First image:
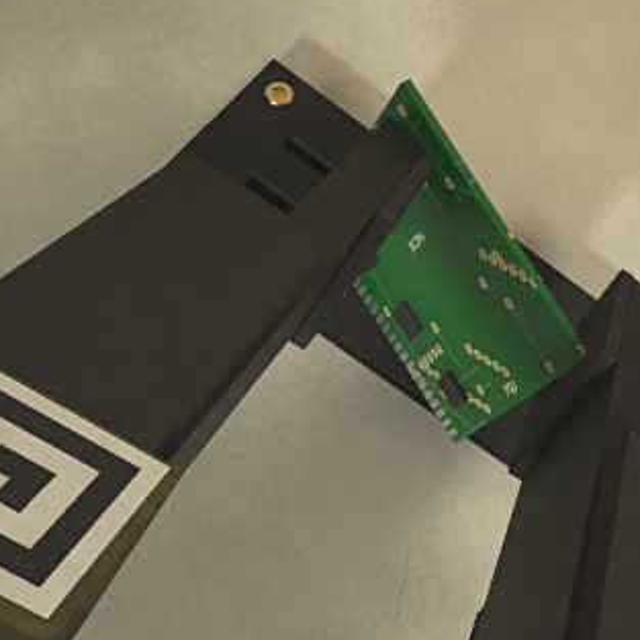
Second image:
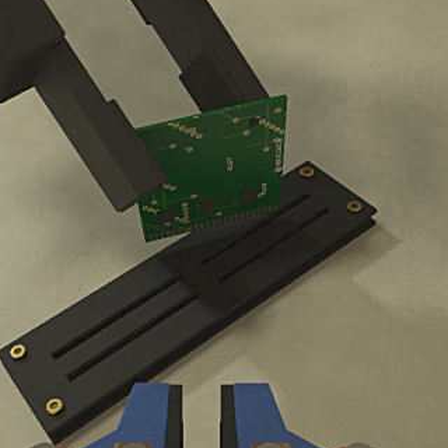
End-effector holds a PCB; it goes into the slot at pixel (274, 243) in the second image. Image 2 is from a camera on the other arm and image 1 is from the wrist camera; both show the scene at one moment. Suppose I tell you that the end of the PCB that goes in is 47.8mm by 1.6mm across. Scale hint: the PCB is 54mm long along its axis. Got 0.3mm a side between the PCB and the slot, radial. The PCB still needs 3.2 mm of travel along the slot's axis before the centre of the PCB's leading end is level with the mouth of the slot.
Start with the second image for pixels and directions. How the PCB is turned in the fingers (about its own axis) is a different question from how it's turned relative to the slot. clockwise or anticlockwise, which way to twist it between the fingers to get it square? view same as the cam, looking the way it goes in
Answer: anticlockwise
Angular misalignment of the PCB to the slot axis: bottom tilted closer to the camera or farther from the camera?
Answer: Farther
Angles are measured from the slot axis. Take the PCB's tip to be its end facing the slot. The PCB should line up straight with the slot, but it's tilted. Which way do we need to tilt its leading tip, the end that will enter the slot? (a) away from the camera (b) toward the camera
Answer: b
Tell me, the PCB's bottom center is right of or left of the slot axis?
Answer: Left
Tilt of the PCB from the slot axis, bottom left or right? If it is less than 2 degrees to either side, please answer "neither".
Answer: Left
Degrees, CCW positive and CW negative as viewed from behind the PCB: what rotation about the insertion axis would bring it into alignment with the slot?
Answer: 22°
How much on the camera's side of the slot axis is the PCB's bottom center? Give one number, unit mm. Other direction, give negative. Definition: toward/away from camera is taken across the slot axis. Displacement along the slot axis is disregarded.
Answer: -8.4
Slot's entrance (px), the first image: [392, 219]
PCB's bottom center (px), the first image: [386, 329]
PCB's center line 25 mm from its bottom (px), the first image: [431, 284]
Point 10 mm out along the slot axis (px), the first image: [402, 203]
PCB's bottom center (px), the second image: [213, 224]
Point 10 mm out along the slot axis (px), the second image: [273, 222]
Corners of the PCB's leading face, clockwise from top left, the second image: [145, 239], [277, 206], [278, 210], [146, 242]
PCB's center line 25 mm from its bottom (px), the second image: [210, 178]
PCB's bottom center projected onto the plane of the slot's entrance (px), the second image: [213, 230]
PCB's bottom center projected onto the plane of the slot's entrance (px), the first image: [383, 333]
